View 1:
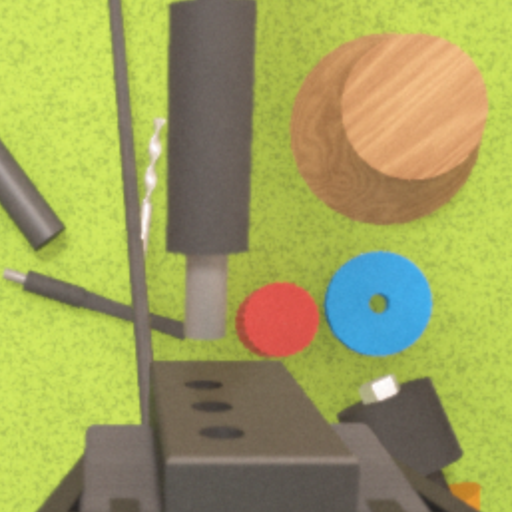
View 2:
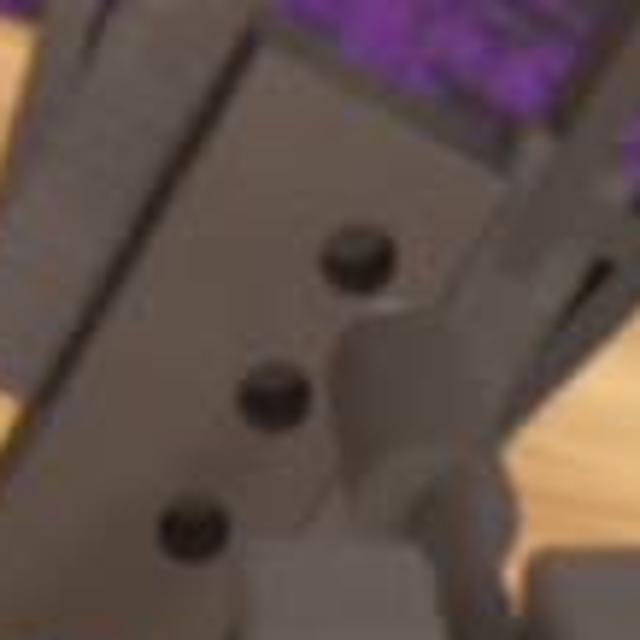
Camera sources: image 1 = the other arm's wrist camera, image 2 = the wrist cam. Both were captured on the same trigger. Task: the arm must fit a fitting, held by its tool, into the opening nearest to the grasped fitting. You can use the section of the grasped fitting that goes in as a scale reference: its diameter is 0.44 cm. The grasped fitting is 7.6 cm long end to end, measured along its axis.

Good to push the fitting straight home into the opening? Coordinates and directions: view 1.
No. Move the fitting 2 mm right and 1 mm towards the camera. Then guide it straight in.
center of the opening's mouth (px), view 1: (221, 432)
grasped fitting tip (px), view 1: (204, 336)
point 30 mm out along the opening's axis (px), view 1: (229, 144)
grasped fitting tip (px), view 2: (387, 335)
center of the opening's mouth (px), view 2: (358, 259)
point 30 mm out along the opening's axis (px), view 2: (395, 403)
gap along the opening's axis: 10 mm
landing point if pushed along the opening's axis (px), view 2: (374, 289)
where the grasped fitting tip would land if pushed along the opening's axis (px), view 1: (202, 429)
